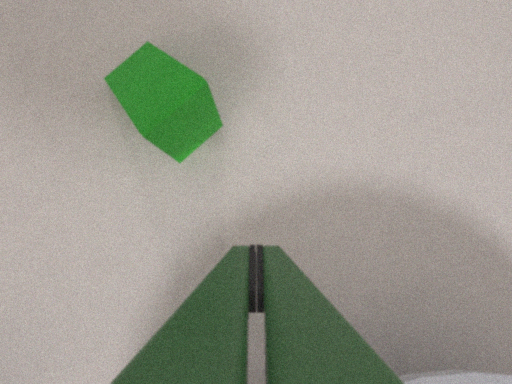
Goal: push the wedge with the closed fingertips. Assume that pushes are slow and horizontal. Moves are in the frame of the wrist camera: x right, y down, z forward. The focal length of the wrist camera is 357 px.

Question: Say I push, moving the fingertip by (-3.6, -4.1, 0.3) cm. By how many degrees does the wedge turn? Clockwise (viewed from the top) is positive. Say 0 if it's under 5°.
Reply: 22

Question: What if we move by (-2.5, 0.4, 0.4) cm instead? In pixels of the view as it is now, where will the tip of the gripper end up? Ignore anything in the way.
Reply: (175, 265)
